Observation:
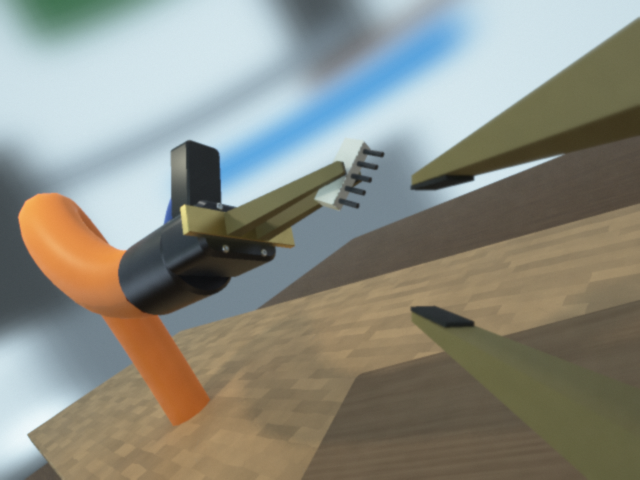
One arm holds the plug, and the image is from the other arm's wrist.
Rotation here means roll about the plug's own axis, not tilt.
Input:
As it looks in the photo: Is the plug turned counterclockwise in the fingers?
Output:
No
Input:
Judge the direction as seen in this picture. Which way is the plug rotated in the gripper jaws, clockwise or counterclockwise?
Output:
Clockwise
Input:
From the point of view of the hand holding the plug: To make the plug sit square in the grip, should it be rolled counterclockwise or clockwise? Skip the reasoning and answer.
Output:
Clockwise
